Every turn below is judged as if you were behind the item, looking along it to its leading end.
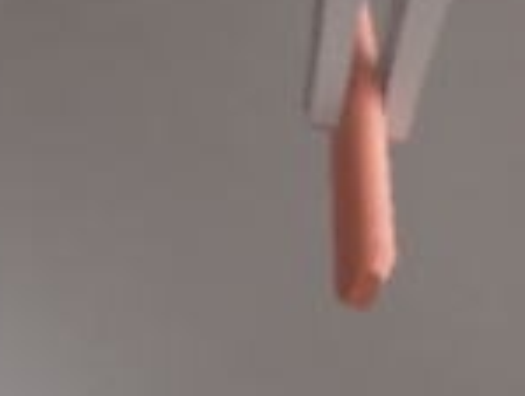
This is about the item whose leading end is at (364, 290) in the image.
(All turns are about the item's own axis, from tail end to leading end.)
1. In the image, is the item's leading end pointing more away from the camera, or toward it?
Toward
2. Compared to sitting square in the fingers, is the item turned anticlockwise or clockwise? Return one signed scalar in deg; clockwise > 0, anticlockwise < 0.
-5.8
